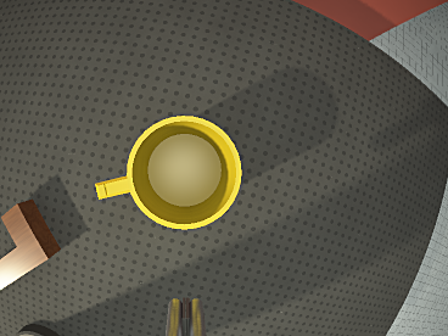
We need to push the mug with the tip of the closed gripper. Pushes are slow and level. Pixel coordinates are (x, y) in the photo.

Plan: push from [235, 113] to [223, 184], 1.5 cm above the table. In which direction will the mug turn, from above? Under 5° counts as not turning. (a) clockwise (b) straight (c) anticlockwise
a
